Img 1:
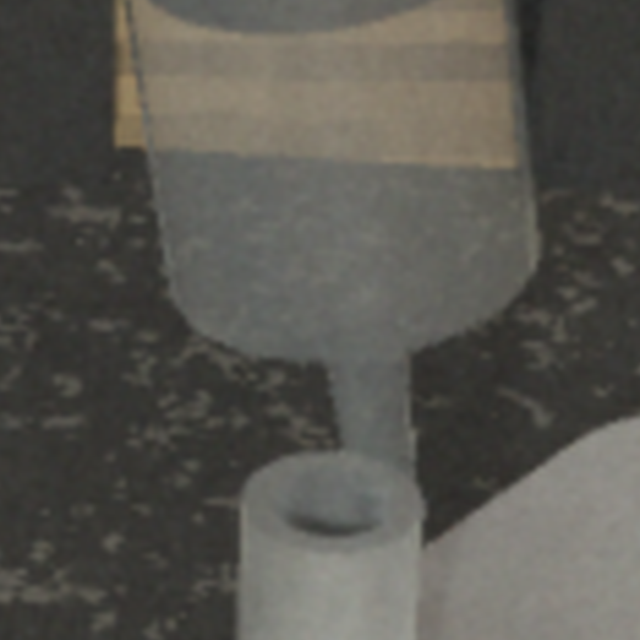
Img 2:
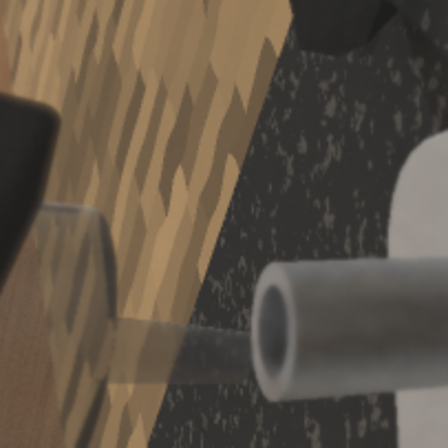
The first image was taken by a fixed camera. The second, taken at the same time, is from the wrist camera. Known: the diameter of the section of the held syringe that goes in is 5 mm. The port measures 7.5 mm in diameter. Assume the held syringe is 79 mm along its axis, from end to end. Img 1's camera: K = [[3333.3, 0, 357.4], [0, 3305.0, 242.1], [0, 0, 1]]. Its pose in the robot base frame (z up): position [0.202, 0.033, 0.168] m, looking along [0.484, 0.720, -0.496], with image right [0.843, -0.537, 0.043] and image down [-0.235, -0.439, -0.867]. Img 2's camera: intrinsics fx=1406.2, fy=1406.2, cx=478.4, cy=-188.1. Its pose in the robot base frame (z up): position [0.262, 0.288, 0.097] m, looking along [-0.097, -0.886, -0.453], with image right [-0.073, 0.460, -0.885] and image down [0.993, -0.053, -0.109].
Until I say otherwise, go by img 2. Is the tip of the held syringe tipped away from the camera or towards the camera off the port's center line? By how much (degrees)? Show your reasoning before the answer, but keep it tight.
If it were straight, the held syringe would be seen about 71° from end-on
It's seen about 65° from end-on
Its back end leans 71 - 65 = 6° towards the camera, so its tip points away from the camera
=> Away, 6 degrees

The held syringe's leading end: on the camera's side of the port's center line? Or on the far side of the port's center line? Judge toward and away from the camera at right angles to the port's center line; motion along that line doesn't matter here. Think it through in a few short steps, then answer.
Img 2: tip at [243, 357], port at [272, 331]
Img 1: tip at [381, 476], port at [332, 501]
Let g be the gap along the axis, d the offset away from img 2's camera, and s the offset downward in img 2
s ≈ 1.9 mm
In img 2 it looks 2.5 mm out along the axis: 0.94 g + 0.34 d = 2.5
In img 1 it looks 2.9 mm across the axis (right is positive): 0.77 d + 0.64 s = 2.9
Solving: g = 1.9 mm, d = 2.2 mm
=> Far side

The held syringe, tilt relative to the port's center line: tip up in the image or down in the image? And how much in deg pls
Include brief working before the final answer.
Tip at [243, 357]
10 mm back along its center line: [130, 350]
If it were straight, that would be at [125, 365]
The difference has a component of 14.5 px up in the image
At about 13.12 px/mm, that's 14.5 / 13.12 = 1.1 mm
Its back end leans asin(1.1 / 10) = 6° that way, so its tip points down in the image
=> Down, 6 degrees

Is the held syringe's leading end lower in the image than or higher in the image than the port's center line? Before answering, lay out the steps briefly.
Tip at [243, 357], port at [272, 331]
Gap along the axis ≈ 1.9 mm
Pushed straight in, it lands at [264, 355]
Its miss has a component of 24.2 px down in the image
Scale that way ≈ 12.52 px/mm
Offset = 24.2 / 12.52 = 1.9 mm
=> Lower
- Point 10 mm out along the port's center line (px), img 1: [339, 362]
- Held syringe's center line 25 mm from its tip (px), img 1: [335, 116]
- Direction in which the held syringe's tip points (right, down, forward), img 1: [0.11, 0.86, 0.51]
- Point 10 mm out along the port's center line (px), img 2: [156, 338]
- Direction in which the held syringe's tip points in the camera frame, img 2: [0.83, 0.25, 0.50]
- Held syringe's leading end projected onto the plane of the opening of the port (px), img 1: [379, 502]
